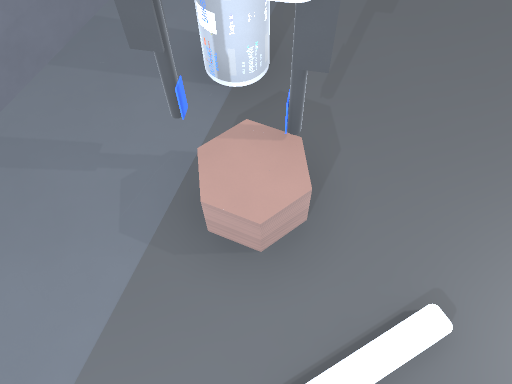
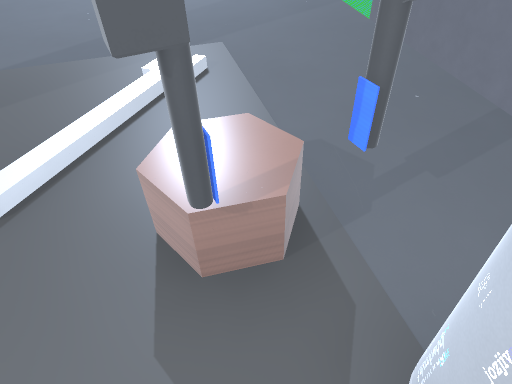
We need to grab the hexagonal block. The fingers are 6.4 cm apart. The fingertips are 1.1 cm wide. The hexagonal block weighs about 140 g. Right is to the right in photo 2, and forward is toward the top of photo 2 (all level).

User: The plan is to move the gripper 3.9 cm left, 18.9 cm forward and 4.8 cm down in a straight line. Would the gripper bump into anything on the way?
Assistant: Yes.
